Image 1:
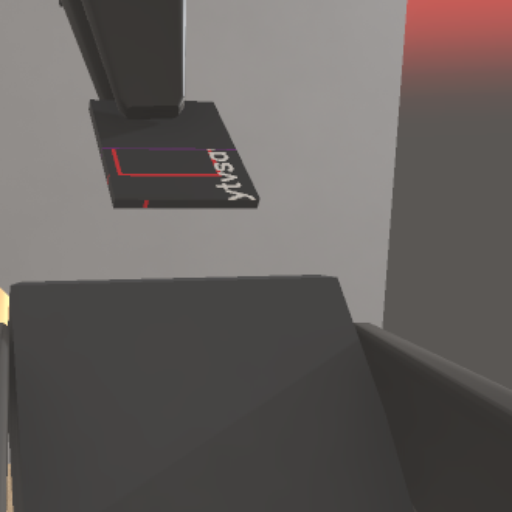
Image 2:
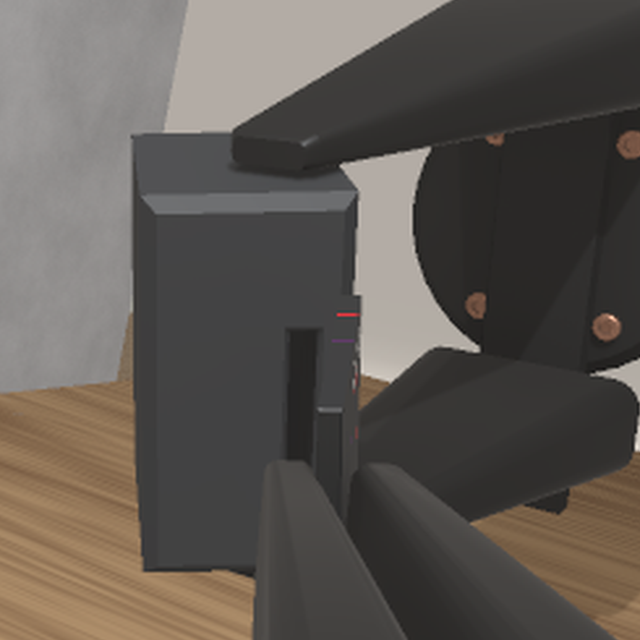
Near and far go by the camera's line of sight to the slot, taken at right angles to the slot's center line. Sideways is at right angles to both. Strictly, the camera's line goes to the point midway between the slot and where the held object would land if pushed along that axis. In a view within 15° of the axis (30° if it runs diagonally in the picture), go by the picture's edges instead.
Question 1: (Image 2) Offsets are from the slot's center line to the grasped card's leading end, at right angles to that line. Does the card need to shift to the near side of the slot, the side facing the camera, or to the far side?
far

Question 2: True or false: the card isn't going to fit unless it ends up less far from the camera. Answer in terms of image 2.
False

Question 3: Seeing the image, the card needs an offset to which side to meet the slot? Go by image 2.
The left

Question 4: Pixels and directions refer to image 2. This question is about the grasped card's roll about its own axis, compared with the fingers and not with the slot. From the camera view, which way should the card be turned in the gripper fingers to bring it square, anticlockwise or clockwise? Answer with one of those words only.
clockwise

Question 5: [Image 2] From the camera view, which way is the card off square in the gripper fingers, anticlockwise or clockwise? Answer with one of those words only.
anticlockwise

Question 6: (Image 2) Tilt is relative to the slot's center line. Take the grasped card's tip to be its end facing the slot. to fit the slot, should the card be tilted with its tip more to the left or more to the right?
left
